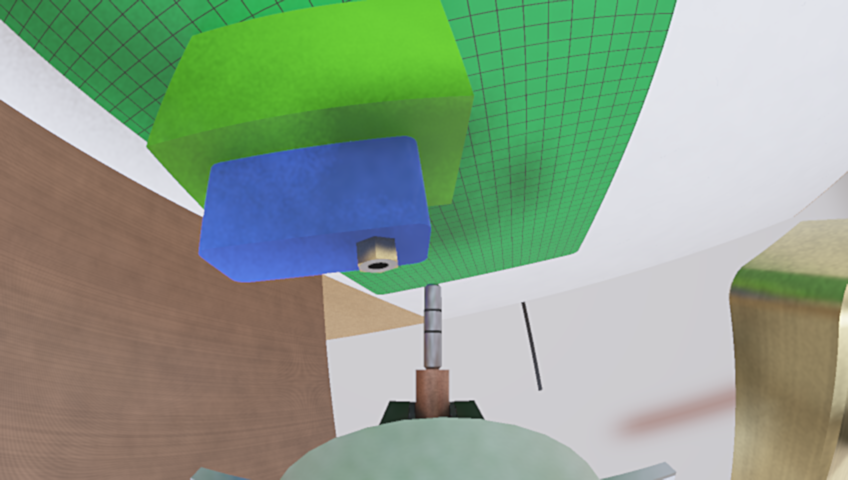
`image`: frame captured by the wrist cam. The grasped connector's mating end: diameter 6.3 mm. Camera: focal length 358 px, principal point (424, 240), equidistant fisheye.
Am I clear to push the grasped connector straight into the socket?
Not yet. Swing the grasped connector's back end 8.5 degrees right and 2.8 degrees to the near side, pivoting on its tip. Move the grasped connector 17.2 mm left and 18.0 mm to the near side. Then slide it straight in.
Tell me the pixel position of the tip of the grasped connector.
(432, 284)
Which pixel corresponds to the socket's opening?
(378, 265)
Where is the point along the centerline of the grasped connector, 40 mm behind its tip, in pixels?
(432, 397)
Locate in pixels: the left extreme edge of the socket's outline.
(367, 267)
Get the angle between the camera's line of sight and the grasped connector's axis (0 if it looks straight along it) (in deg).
76.9 degrees
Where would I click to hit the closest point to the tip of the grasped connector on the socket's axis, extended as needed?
(379, 276)
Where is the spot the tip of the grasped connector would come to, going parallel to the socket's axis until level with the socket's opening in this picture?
(431, 275)
